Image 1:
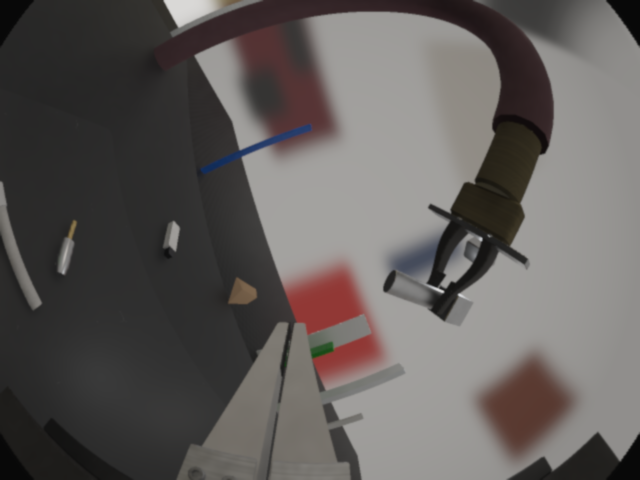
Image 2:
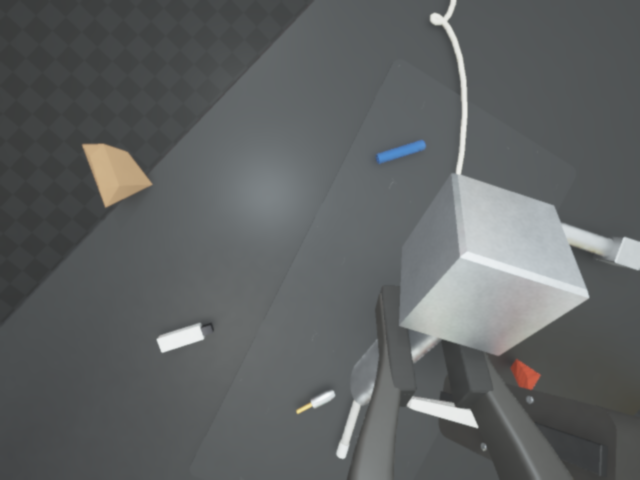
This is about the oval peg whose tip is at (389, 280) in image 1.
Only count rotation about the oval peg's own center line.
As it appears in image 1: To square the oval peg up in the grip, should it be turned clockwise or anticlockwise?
Clockwise

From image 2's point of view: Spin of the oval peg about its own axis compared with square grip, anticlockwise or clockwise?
Clockwise

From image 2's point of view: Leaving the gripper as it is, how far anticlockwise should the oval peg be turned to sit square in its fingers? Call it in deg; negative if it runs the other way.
9
